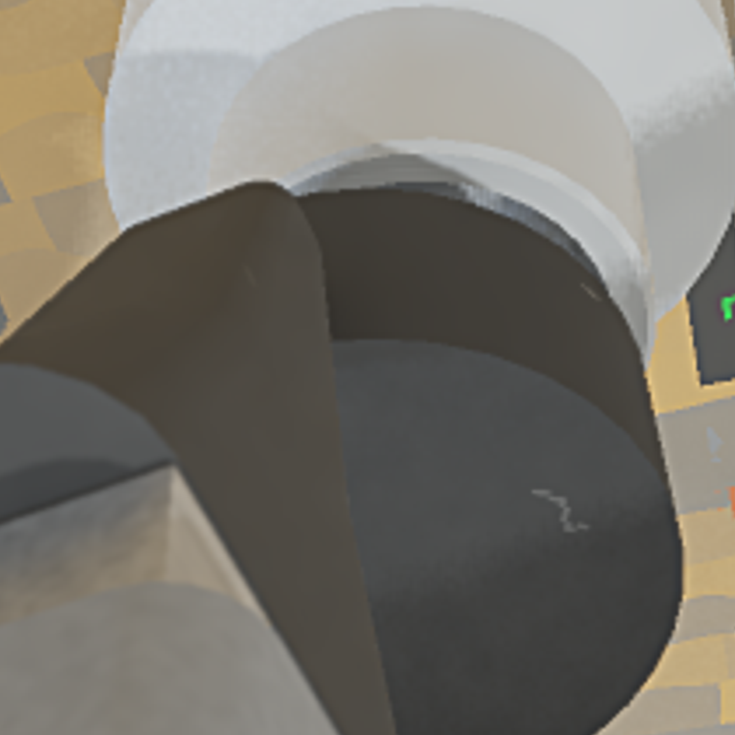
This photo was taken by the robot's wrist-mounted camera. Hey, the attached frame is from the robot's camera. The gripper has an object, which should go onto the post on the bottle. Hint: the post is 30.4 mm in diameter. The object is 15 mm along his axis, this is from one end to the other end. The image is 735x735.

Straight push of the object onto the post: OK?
No. Swing the object's back end 2° left and 4° away from the camera, pivoting on its leading end. Move the object 3.6 mm right. Then push it straight on.
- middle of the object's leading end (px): [365, 426]
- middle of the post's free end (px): [422, 337]
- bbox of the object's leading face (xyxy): [82, 185, 646, 634]
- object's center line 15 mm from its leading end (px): [371, 589]
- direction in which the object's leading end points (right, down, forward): [0.00, -0.57, 0.82]
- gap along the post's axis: 9.0 mm
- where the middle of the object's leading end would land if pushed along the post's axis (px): [367, 335]
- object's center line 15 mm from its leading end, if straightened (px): [361, 602]
